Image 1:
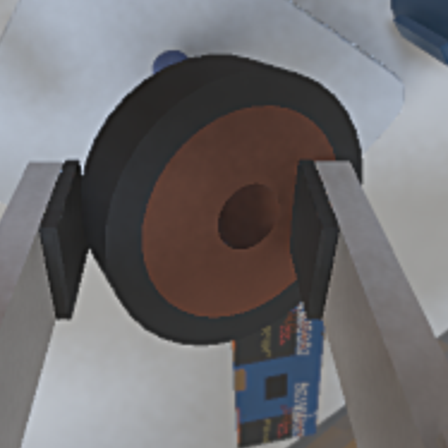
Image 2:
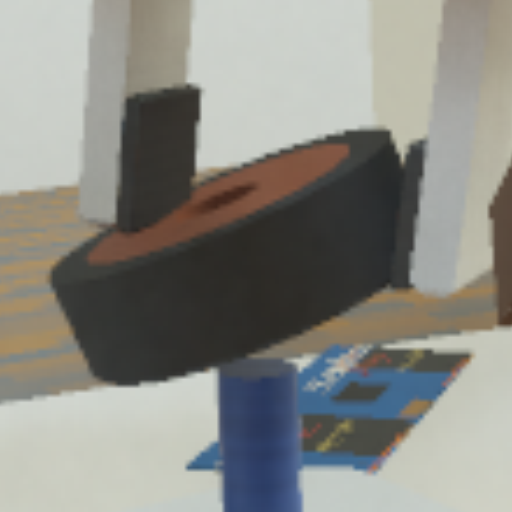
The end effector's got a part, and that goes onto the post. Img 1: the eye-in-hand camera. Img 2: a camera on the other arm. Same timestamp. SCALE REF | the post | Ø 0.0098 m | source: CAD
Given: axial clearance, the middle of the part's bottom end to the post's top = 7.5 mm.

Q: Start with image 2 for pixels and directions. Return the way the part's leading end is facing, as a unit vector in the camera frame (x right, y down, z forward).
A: [0.41, 0.86, 0.31]

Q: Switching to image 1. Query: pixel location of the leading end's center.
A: (205, 183)

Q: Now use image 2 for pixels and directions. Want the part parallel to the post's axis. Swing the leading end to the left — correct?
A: yes

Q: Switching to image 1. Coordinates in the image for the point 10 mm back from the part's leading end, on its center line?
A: (236, 207)

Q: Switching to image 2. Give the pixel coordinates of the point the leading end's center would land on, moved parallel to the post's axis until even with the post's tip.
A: (264, 363)

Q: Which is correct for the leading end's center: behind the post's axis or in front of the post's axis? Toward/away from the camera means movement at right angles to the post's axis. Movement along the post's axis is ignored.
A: behind

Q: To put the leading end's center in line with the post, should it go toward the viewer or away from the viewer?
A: toward

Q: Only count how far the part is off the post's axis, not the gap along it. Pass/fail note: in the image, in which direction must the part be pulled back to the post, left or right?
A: Left

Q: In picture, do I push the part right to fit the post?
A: No

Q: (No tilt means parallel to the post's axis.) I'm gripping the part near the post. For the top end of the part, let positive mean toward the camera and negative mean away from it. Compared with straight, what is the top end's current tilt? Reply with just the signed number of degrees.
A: 2

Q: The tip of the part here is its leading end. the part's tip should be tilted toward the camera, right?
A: yes

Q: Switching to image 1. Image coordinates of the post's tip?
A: (199, 150)

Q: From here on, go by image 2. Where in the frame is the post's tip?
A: (256, 367)

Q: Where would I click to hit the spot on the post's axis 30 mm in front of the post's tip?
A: (244, 117)

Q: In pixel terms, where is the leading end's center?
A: (261, 303)

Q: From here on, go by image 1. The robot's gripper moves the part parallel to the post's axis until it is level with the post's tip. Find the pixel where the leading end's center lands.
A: (198, 160)

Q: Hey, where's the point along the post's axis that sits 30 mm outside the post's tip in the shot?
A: (238, 269)

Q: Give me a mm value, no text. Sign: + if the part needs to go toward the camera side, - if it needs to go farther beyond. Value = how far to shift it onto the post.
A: 1.9

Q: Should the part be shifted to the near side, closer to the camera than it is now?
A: Yes
